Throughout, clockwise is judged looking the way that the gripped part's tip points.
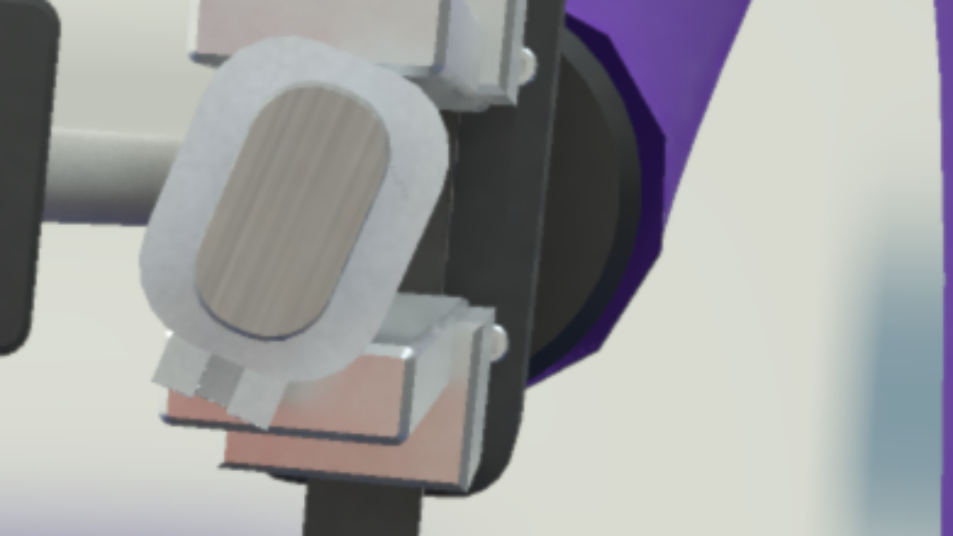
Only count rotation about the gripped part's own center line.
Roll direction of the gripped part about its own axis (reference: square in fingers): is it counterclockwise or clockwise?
counterclockwise

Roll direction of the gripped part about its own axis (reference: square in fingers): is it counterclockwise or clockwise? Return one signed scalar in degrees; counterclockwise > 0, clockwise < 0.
19
